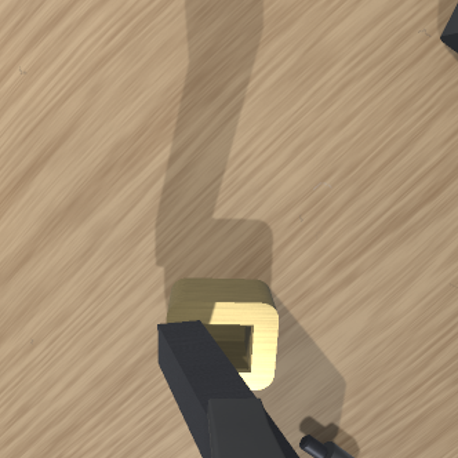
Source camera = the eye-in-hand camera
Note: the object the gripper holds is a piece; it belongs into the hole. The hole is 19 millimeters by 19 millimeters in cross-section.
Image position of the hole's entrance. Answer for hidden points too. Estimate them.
[226, 348]

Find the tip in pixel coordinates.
[178, 341]

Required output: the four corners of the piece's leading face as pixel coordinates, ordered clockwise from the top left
[157, 324], [199, 320], [199, 358], [158, 363]

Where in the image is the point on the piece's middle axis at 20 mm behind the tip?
[192, 364]

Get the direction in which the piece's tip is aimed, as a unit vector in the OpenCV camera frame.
[-0.22, -0.37, 0.90]

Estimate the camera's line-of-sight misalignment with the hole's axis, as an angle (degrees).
26

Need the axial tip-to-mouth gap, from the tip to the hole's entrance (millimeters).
2.5

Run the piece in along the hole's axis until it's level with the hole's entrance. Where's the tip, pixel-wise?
[179, 339]

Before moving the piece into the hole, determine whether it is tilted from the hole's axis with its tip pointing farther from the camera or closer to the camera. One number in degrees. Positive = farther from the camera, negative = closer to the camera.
0

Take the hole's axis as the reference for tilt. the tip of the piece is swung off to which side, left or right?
left

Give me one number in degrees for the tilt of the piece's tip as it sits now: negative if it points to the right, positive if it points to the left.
+16°

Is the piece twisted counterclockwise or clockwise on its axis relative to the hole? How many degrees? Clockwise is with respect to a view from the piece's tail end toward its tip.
0°

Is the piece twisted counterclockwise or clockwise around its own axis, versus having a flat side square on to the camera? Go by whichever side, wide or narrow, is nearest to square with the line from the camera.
Clockwise

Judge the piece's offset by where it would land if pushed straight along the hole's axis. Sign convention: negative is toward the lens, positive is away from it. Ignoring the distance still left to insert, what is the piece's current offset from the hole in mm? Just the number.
-3.9

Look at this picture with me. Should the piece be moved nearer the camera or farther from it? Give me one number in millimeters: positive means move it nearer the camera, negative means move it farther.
-3.9 mm
